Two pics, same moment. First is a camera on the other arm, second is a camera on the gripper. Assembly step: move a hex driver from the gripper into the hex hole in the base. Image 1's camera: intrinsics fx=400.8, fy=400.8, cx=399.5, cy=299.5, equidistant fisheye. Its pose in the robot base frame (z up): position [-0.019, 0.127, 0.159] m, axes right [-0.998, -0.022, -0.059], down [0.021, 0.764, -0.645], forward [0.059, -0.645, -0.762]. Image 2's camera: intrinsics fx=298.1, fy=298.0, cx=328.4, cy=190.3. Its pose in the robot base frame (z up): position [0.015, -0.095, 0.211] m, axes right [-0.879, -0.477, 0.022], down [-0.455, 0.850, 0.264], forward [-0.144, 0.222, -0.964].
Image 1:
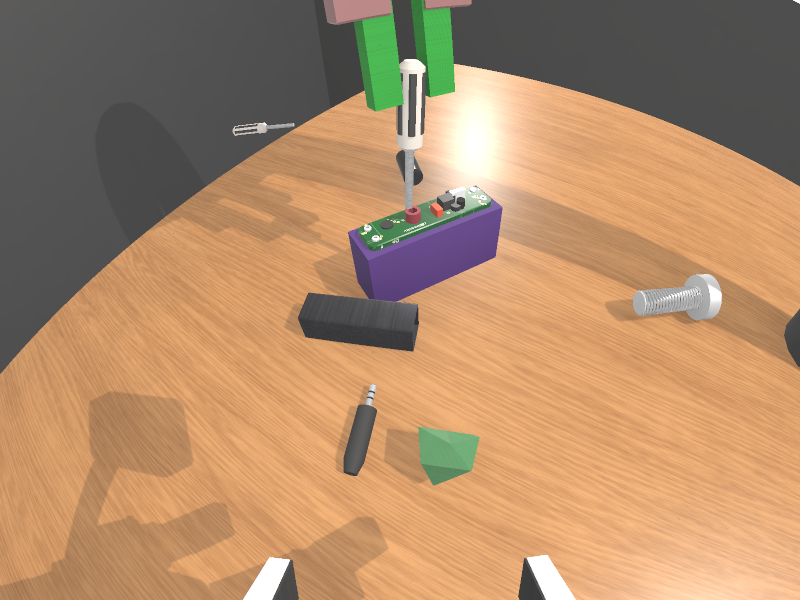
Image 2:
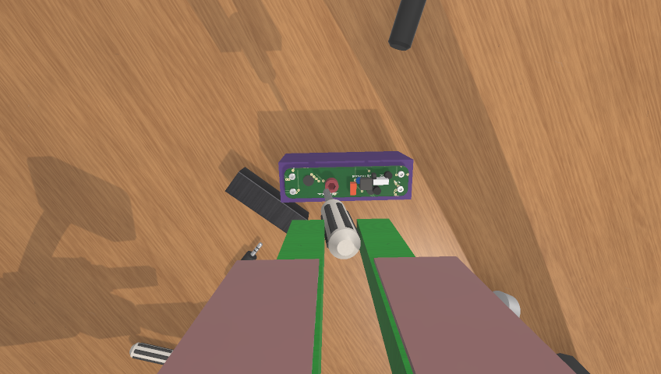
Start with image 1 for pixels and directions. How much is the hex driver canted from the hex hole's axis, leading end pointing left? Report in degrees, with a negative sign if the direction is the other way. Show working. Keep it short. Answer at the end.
Leading end at (408, 207)
50 mm back along its center line: (410, 123)
If it were straight, that would be at (403, 124)
The difference has a component of 6.7 px right
At about 2.09 px/mm, that's 6.7 / 2.09 = 3.2 mm
Its back end leans asin(3.2 / 50) = 4° that way, so its leading end points left
=> 4

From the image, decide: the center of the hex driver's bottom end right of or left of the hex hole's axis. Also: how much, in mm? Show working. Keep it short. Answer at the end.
Leading end at (408, 207), hex hole at (412, 210)
Gap along the axis ≈ 4.9 mm
Pushed straight in, it lands at (408, 214)
Its miss has a component of 4.0 px left
Scale that way ≈ 1.78 px/mm
Offset = 4.0 / 1.78 = 2.2 mm
=> 2.2 mm left

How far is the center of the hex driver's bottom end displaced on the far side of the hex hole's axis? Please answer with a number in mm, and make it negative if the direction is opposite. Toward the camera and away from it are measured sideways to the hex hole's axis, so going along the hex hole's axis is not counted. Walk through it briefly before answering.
Image 1: leading end at (408, 207), hex hole at (412, 210)
Image 2: leading end at (326, 191), hex hole at (331, 186)
Let g be the gap along the axis, d the offset away from image 1's camera, and s the offset to the right in image 1
s ≈ -2.3 mm
In image 1 it looks 1.8 mm out along the axis: 0.8 g + 0.6 d = 1.8
In image 2 it looks 2.8 mm out along the axis: 0.25 g - 0.81 d + 0.54 s = 2.8
Solving: g = 4.9 mm, d = -3.5 mm
=> -3.5

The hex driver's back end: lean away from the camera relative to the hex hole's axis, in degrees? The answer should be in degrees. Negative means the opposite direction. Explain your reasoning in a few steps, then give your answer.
If it were straight, the hex driver would be seen about 54° from end-on
It's seen about 56° from end-on
Its back end leans 56 - 54 = 2° away from the camera, so its leading end points towards the camera
=> 2

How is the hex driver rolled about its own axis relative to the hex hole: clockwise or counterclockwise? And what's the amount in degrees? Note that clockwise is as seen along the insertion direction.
Hard to tell from this view: probably between 25° clockwise and 10° counterclockwise. I'd look again from closer, or from another side.
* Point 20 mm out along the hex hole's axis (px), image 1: (411, 180)
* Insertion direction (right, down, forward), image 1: [0.06, 0.65, 0.76]
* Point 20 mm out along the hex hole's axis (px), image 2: (332, 195)
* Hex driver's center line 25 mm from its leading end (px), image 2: (330, 203)
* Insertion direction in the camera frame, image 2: [-0.02, -0.26, 0.96]
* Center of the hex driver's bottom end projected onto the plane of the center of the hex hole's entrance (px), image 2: (326, 189)
